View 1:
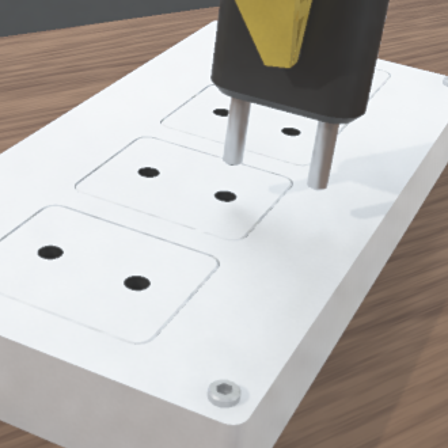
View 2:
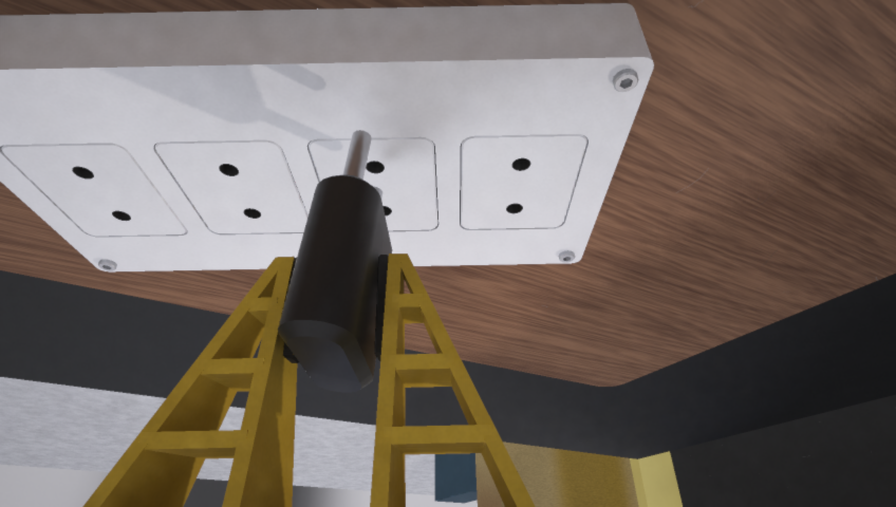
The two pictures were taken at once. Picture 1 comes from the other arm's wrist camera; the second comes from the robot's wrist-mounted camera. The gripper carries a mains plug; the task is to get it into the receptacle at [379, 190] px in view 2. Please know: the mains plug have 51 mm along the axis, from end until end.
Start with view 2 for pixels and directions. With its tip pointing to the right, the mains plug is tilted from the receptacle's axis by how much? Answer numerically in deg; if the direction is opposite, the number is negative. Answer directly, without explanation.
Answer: 4.7
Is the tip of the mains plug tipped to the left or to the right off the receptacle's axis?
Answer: Right
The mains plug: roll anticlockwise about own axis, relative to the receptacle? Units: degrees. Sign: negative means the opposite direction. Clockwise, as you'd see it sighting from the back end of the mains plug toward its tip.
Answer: 0.9
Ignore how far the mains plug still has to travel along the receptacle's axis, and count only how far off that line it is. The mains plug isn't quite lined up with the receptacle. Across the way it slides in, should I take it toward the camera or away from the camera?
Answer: away
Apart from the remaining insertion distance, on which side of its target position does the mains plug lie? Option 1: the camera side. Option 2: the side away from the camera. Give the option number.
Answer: 1
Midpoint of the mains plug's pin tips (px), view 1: [273, 174]
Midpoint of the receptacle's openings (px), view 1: [186, 184]
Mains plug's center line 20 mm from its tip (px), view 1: [289, 82]
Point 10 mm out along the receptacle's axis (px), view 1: [189, 143]
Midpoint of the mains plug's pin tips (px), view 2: [368, 164]
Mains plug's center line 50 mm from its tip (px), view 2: [328, 363]
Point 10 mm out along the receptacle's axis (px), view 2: [377, 219]
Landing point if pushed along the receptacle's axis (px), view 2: [371, 138]
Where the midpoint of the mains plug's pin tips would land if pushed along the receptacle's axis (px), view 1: [269, 210]
